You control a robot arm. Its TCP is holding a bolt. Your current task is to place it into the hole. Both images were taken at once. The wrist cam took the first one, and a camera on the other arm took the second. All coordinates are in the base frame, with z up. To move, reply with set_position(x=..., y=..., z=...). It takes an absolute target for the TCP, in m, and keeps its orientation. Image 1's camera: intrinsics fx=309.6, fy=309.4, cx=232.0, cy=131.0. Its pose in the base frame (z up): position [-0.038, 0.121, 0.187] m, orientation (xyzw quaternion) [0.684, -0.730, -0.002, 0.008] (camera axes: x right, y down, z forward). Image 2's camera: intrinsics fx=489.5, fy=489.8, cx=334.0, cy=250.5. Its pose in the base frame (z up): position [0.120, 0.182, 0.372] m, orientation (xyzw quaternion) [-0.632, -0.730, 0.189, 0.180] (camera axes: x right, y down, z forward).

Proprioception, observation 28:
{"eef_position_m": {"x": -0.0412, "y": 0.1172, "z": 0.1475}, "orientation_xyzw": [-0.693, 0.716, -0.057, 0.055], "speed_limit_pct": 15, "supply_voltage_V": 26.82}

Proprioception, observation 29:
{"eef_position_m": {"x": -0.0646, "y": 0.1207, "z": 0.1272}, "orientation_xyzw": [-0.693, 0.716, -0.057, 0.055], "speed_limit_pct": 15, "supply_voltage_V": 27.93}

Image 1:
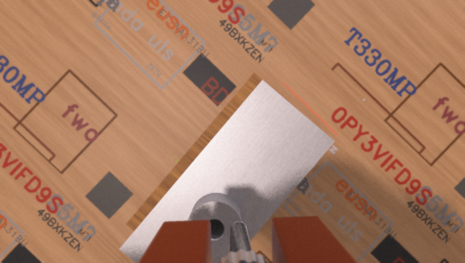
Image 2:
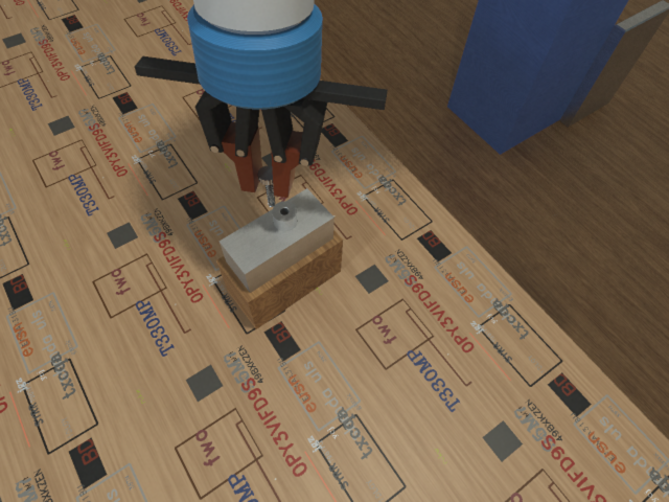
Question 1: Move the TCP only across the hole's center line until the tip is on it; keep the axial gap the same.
set_position(x=-0.0673, y=0.1281, z=0.1272)

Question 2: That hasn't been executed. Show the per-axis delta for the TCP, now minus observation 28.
{"x": -0.0234, "y": 0.0035, "z": -0.0203}

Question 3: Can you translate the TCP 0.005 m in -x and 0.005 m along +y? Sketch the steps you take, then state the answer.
Now at {"x": -0.0646, "y": 0.1207, "z": 0.1272}
Move by {"x": -0.0050, "y": 0.0050, "z": 0.0000}
x: -0.0646 - 0.0050 = -0.0696
y: 0.1207 + 0.0050 = 0.1257
z: 0.1272 + 0.0000 = 0.1272
Answer: set_position(x=-0.0696, y=0.1257, z=0.1272)
